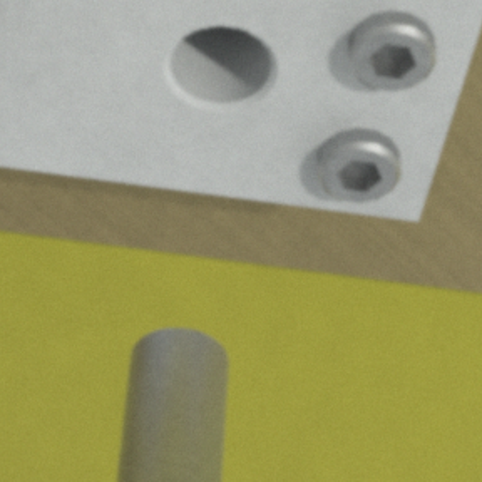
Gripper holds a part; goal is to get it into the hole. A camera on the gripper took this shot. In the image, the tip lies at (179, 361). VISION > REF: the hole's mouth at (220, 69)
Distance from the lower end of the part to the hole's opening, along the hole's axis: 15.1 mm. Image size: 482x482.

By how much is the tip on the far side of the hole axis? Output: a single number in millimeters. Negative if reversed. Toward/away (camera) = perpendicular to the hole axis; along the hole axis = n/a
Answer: 12.4
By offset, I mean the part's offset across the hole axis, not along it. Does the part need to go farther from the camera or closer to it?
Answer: Closer to the camera, by 12.4 mm.
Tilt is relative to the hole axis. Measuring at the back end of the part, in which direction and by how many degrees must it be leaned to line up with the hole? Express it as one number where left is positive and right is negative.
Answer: -2°
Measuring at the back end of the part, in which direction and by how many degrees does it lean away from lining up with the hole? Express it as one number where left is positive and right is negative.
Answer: +2°
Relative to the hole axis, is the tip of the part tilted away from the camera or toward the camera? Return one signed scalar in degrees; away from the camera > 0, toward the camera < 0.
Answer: 0
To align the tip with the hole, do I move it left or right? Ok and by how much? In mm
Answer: 1.9 mm right
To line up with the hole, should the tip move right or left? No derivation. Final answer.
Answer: Right
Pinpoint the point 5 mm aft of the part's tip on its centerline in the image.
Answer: (174, 421)
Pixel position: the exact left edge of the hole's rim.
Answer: (170, 67)
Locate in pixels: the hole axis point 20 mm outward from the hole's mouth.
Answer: (213, 288)
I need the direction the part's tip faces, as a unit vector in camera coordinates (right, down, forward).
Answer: [0.06, -0.63, 0.77]
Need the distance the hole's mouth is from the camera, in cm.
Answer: 13.0 cm
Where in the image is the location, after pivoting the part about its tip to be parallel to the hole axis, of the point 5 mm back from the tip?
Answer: (176, 421)
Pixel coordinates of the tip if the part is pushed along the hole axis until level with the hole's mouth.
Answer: (187, 198)
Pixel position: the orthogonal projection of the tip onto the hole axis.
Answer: (215, 229)
